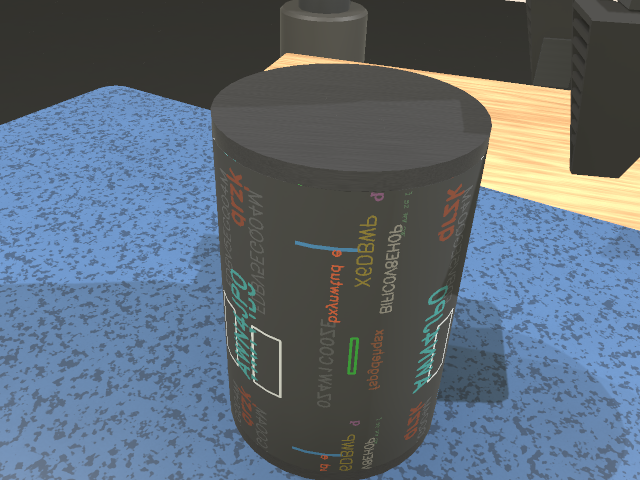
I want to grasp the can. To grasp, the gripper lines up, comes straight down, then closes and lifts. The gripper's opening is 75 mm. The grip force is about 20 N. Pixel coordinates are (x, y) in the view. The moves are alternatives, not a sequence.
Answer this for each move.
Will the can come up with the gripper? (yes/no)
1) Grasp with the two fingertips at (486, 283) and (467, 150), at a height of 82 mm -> no
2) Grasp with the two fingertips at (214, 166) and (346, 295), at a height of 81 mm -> yes
